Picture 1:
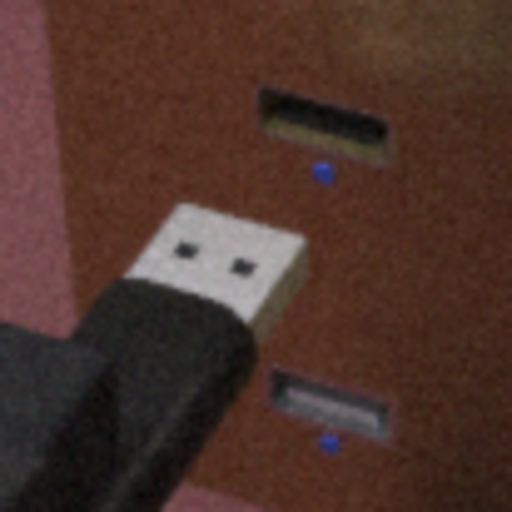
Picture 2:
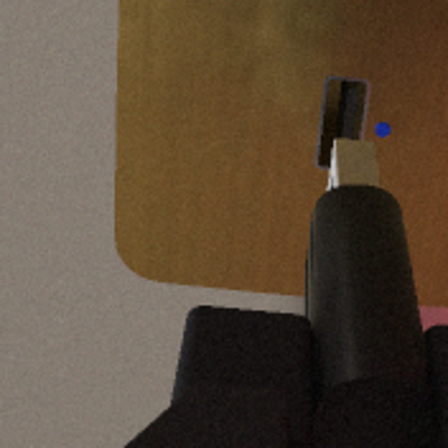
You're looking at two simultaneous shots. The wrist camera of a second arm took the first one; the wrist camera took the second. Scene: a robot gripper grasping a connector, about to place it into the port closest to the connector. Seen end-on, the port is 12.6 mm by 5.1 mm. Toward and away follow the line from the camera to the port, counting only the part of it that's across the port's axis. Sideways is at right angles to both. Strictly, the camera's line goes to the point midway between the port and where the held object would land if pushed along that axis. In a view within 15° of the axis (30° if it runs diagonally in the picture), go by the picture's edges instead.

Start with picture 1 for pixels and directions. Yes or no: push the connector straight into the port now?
Yes. It's lined up and straight, so slide it straight in.
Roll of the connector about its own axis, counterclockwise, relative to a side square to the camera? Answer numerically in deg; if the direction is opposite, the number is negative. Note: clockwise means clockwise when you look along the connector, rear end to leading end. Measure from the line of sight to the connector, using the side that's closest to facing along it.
28
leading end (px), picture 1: (245, 238)
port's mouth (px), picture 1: (323, 125)
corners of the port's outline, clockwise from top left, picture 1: (259, 85), (388, 121), (388, 165), (260, 130)
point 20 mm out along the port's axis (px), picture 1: (226, 263)
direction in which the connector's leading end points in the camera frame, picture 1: [0.41, -0.65, 0.64]
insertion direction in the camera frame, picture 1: [0.41, -0.65, 0.64]
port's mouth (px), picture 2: (342, 125)
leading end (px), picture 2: (347, 185)
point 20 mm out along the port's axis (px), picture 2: (348, 202)
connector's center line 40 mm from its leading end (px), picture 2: (367, 437)
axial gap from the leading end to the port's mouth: 16.4 mm
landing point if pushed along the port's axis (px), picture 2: (342, 124)
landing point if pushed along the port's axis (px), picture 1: (324, 126)
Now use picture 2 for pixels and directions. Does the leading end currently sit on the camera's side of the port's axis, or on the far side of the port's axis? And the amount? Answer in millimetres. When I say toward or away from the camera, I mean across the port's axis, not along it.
camera's side, 0.1 mm
